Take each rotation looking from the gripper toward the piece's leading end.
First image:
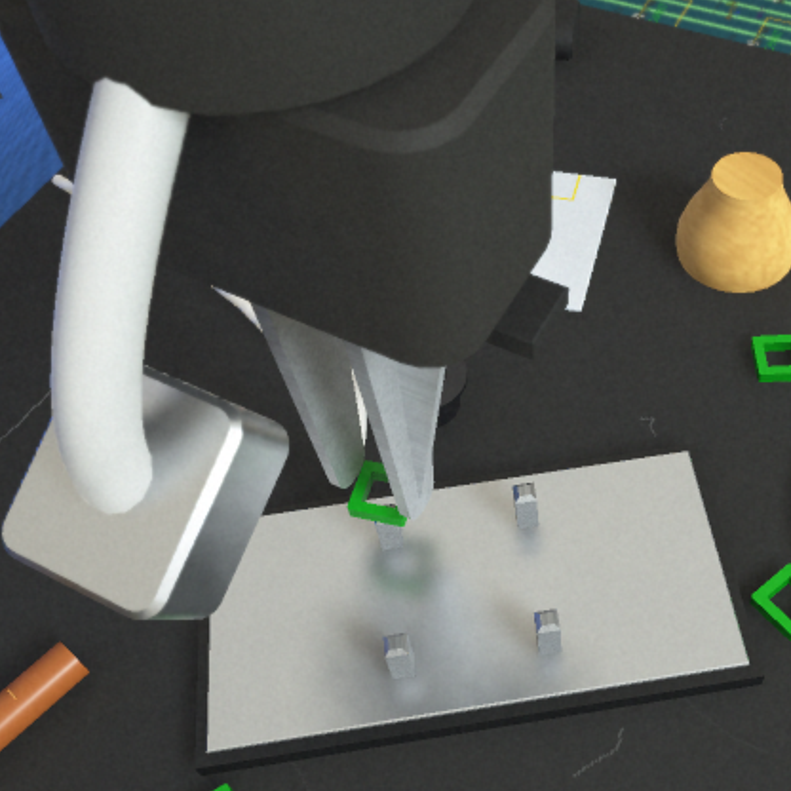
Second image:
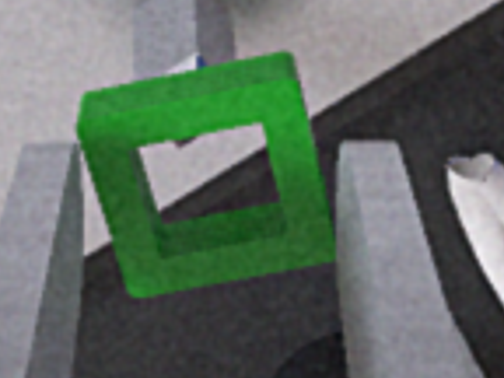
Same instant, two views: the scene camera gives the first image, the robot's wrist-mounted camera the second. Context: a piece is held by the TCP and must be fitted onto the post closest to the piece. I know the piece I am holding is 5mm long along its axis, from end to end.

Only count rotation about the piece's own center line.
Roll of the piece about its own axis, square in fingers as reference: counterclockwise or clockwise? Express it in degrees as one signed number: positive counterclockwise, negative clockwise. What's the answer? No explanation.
13
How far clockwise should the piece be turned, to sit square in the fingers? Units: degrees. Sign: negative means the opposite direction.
13
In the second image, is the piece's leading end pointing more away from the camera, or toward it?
away
